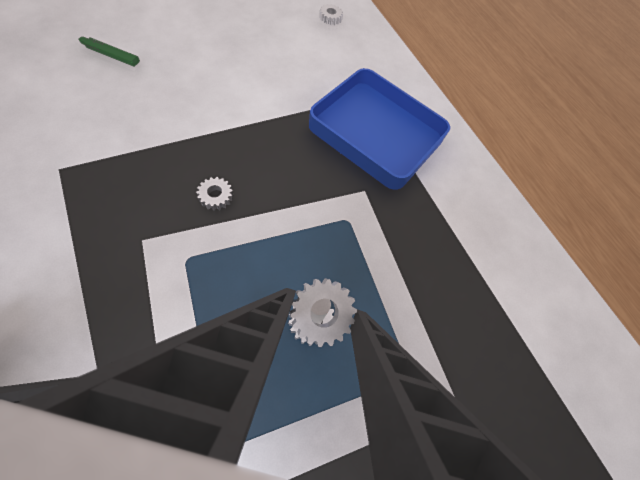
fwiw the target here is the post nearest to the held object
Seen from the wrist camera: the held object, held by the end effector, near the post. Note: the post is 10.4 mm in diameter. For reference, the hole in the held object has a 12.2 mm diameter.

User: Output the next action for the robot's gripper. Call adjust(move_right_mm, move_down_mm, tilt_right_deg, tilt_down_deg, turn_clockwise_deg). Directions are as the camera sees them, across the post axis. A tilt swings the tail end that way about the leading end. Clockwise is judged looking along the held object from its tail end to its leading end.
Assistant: adjust(0.3, -4.8, -4, -21, 0)
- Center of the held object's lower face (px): (321, 310)
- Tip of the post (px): (320, 304)
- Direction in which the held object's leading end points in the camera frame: [-0.18, 0.03, 0.98]
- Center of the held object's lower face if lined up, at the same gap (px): (322, 299)
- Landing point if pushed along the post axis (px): (319, 314)
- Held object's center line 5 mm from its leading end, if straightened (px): (322, 307)
